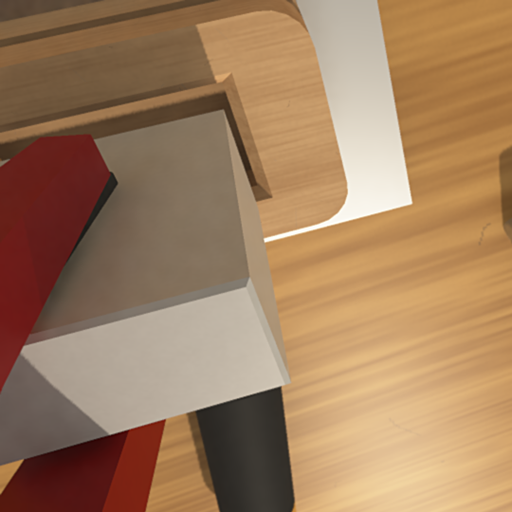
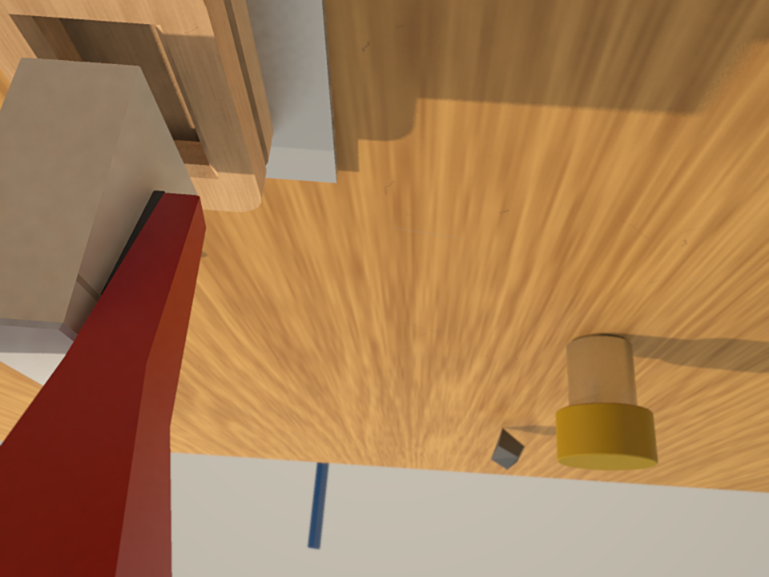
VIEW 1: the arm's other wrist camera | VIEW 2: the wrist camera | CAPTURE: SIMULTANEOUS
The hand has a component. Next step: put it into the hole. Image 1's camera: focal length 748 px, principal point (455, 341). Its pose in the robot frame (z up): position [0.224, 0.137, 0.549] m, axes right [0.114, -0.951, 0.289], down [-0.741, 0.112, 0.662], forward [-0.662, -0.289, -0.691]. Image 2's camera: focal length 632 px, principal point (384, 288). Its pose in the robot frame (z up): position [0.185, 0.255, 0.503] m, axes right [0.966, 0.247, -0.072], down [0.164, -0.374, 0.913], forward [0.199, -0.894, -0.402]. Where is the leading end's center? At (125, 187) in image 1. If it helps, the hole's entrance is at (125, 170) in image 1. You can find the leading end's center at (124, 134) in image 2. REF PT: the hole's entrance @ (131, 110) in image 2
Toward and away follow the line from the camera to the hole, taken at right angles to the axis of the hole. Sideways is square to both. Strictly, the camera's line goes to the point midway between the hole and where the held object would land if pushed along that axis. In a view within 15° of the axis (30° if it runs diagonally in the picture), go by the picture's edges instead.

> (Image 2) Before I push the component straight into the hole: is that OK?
Yes. It's lined up and straight, so push it straight in.
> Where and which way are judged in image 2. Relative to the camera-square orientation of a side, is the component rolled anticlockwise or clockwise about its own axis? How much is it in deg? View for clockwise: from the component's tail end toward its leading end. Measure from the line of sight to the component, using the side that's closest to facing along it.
28 degrees anticlockwise
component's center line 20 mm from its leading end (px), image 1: (122, 260)
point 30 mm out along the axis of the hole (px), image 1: (122, 279)
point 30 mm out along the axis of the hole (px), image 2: (89, 252)
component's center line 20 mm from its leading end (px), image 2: (96, 229)
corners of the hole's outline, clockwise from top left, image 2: (27, 24), (151, 33), (208, 173), (116, 166)
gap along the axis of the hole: 5.5 mm
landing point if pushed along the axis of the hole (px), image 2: (131, 110)
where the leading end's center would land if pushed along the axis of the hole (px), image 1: (125, 170)
